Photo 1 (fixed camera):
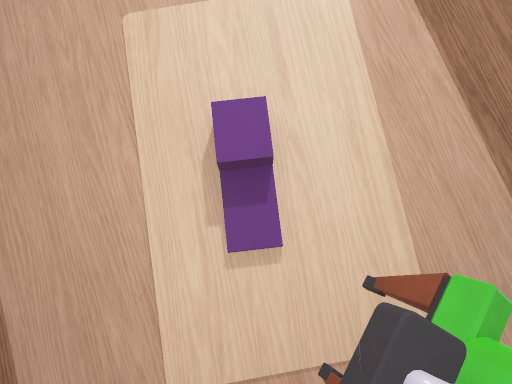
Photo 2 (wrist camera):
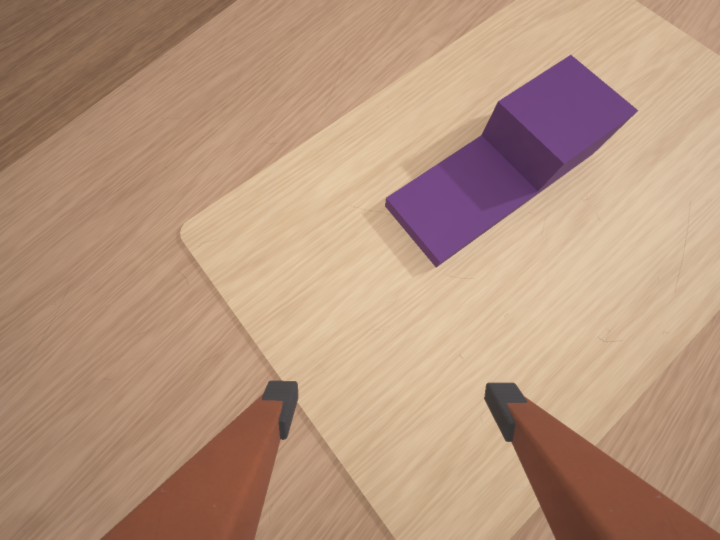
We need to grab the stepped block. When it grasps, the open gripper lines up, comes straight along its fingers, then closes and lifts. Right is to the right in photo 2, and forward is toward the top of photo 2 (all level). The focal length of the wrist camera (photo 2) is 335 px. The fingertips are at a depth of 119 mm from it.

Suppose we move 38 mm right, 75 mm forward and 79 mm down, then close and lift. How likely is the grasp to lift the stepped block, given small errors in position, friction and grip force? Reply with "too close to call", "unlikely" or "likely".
unlikely

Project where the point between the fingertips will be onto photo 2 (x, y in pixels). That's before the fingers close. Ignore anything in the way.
(436, 261)

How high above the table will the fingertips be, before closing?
7 mm

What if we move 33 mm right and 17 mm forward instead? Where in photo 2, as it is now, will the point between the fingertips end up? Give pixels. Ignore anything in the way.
(479, 340)

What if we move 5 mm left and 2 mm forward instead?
(377, 384)

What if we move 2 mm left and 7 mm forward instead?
(385, 368)

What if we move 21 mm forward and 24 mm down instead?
(385, 338)
